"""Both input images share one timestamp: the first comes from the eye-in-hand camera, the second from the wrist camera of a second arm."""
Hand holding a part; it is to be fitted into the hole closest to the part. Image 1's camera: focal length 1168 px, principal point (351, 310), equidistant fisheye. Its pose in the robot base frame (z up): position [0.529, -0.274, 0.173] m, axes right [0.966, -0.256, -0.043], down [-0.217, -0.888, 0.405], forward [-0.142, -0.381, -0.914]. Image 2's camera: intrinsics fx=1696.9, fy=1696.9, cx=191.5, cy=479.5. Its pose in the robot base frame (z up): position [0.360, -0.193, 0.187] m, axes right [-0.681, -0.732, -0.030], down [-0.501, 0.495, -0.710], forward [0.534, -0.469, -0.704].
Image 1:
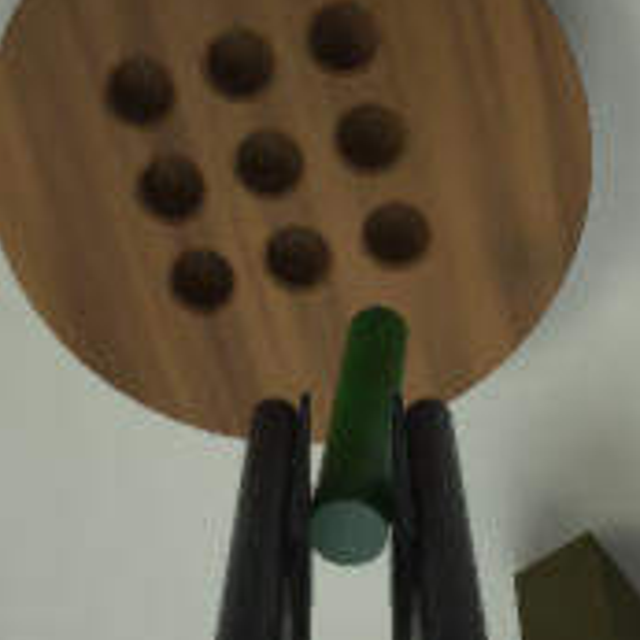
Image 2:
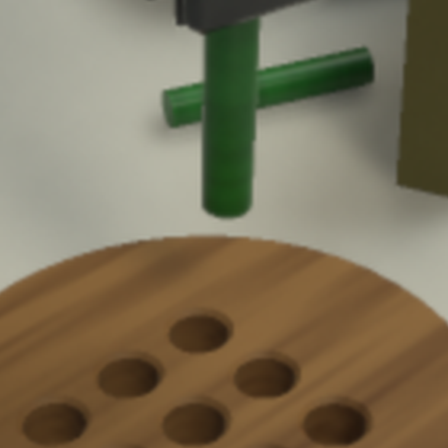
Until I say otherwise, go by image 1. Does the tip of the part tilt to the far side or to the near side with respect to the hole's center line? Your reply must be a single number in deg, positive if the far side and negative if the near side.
-1

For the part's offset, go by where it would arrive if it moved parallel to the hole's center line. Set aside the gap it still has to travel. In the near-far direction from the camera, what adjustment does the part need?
Move it nearer the camera.

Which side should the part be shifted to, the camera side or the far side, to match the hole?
The camera side, 4.3 mm.

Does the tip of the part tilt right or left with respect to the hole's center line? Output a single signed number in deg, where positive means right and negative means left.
+2
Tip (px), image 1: (378, 333)
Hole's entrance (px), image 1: (397, 235)
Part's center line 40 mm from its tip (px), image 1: (349, 517)
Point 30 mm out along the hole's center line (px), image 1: (395, 322)
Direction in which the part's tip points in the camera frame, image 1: [0.09, -0.42, 0.90]
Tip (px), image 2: (226, 203)
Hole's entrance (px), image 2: (198, 330)
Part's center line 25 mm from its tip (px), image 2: (231, 55)
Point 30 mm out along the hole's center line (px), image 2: (192, 169)
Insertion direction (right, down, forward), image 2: [0.03, 0.71, 0.70]
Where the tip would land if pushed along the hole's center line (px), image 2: (228, 329)
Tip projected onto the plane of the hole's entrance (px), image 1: (381, 263)

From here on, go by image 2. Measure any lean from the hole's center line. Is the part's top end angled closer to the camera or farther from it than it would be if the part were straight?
It's angled closer to the camera.

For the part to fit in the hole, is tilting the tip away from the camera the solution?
No
